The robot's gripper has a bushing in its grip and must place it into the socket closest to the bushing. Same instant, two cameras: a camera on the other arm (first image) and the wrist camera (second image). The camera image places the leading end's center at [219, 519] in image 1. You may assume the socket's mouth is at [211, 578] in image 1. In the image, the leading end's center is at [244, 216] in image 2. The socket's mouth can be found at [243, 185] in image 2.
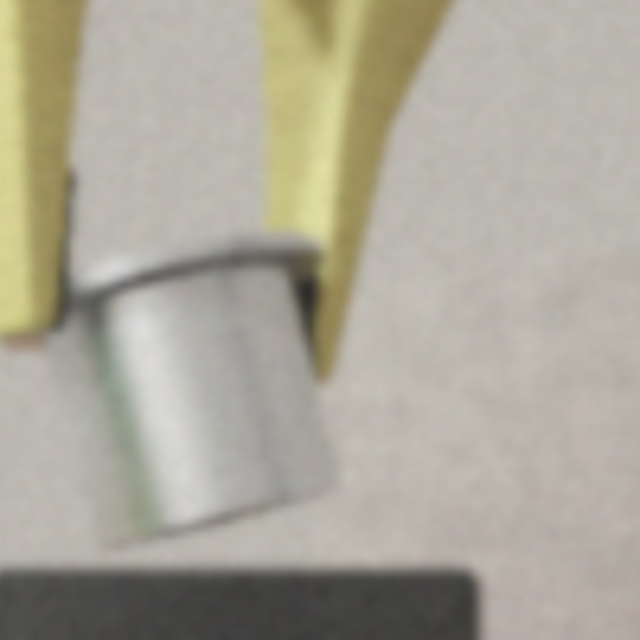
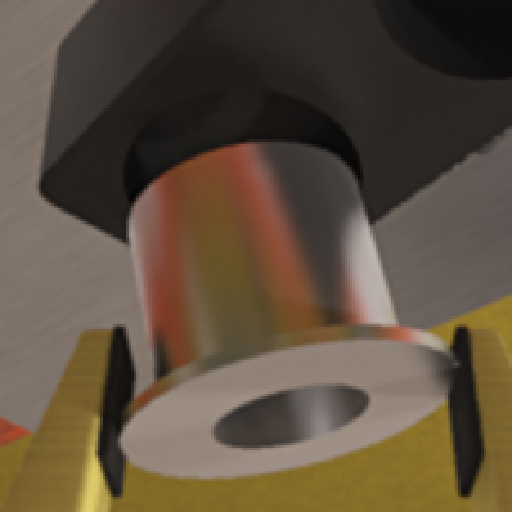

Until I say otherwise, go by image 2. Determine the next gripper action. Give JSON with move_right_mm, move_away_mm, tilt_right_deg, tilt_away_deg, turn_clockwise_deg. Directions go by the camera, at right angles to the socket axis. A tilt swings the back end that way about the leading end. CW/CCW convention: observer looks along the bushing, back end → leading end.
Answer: {"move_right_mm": -0.1, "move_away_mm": 1.5, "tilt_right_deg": -10, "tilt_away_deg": -10, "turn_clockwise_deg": 0}
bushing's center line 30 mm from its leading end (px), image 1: [163, 306]
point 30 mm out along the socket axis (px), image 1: [211, 358]
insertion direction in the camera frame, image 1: [0.00, 1.00, -0.09]
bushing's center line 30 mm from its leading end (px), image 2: [287, 400]
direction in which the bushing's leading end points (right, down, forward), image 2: [-0.21, -0.91, 0.35]
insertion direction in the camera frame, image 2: [-0.04, -0.85, 0.53]
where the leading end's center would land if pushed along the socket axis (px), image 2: [243, 177]
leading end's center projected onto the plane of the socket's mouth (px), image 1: [219, 578]
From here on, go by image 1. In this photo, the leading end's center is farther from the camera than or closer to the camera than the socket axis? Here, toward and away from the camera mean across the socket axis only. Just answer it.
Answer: closer
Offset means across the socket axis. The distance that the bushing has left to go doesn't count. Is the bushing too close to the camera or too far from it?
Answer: Too close
